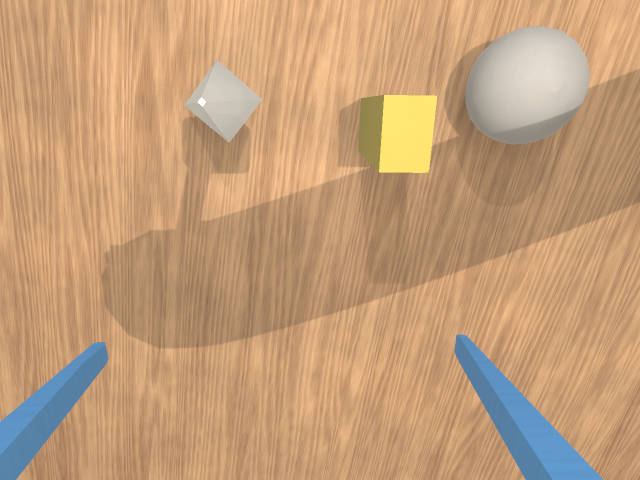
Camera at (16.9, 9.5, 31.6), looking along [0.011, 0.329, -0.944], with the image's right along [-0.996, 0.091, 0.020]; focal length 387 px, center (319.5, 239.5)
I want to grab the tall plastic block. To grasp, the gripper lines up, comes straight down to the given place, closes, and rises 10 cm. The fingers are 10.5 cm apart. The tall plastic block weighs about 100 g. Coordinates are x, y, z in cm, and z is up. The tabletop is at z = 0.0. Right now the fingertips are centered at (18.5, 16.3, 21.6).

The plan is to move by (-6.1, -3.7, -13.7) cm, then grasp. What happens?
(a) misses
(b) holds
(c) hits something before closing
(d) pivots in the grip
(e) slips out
b
